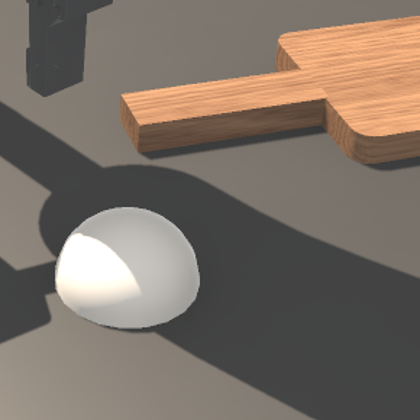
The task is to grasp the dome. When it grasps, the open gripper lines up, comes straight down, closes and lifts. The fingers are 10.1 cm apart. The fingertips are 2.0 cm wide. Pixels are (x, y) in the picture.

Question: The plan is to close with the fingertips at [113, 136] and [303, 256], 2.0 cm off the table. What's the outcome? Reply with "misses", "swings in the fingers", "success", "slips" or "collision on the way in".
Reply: misses
